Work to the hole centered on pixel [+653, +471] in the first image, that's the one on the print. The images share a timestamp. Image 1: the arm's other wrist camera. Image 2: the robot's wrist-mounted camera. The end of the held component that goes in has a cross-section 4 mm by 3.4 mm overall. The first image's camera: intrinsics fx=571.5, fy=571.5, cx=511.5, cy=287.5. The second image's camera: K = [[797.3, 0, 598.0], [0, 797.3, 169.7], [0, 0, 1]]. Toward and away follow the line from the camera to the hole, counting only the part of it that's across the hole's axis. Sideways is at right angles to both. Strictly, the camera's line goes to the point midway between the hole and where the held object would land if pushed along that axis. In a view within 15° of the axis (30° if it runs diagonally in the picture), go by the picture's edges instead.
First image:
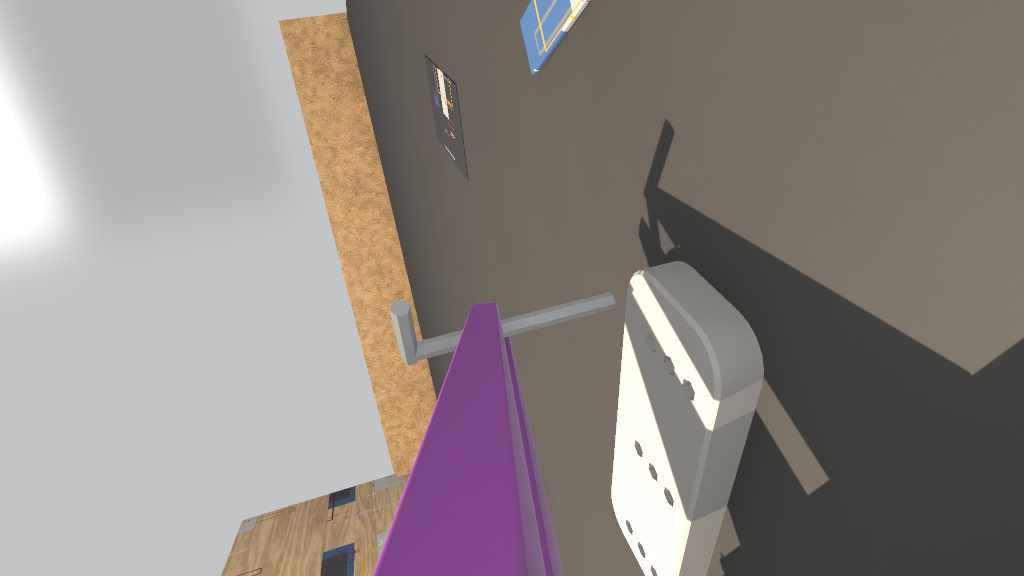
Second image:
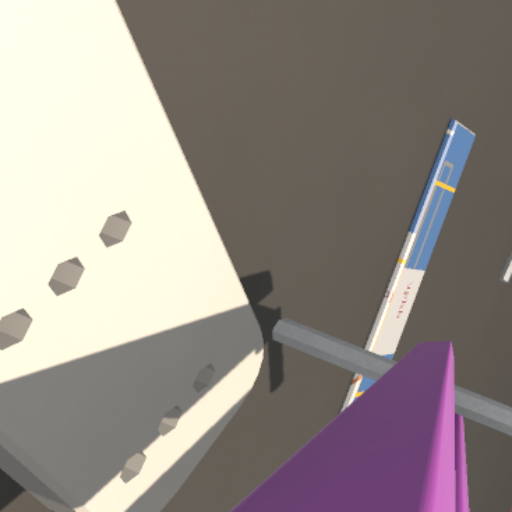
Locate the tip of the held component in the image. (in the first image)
[612, 299]

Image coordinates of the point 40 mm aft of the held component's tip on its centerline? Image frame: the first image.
[443, 344]

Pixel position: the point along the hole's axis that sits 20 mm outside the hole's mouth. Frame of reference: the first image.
[578, 497]

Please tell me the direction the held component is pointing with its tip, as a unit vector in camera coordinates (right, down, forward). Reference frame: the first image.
[0.95, -0.23, 0.22]

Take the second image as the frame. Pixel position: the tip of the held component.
[278, 328]

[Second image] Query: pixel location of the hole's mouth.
[66, 276]

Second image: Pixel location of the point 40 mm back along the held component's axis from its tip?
[499, 416]

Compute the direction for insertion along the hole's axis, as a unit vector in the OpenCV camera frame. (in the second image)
[-0.93, -0.31, 0.18]

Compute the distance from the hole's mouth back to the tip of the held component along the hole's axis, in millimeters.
3.0 mm

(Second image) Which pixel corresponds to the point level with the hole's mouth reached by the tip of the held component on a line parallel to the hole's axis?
[262, 322]

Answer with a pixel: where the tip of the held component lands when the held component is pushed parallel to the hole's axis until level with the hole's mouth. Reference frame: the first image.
[624, 296]

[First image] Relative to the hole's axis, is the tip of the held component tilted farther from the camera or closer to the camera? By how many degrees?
0°

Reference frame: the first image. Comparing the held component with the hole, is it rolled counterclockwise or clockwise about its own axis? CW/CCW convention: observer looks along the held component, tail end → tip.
clockwise

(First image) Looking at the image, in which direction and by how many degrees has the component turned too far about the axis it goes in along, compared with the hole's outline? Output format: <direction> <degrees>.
clockwise 17

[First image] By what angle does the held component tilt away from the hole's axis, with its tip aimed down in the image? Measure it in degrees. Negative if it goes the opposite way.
0

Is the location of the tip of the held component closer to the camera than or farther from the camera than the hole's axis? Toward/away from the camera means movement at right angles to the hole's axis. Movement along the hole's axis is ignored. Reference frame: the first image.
closer

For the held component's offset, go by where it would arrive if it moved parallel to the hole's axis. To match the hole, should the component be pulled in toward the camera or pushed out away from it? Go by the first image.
Pushed out
